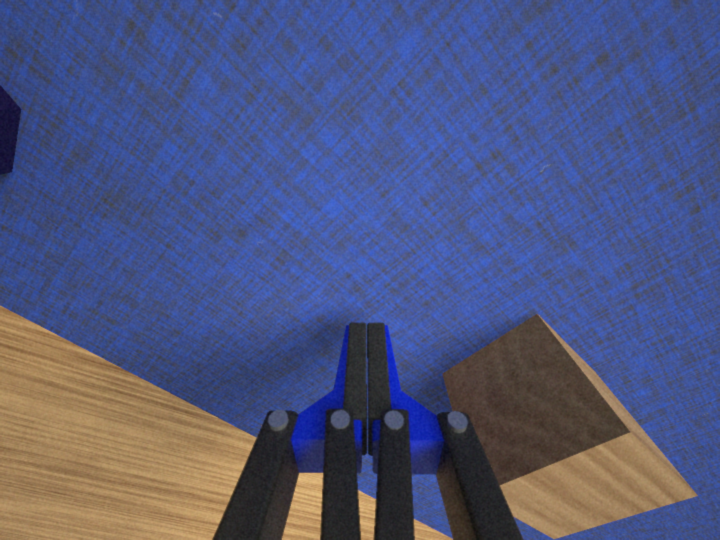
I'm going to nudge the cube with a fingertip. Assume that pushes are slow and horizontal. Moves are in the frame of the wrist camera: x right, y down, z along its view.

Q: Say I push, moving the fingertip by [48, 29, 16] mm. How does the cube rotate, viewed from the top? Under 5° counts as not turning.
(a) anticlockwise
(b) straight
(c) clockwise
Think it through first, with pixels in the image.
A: The push goes from [366, 341] to [478, 400].
In the image, it goes mostly right.
The center of mass is at [545, 422]. Projected to the push's height, it's at [533, 400].
The push's line passes below the center of mass.
Pushing right, below the center of mass, turns it counterclockwise.
Answer: a

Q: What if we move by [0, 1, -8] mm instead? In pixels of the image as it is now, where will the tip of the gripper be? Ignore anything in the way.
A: [367, 349]

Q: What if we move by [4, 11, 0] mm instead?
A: [378, 372]

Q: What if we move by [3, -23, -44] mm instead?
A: [383, 286]
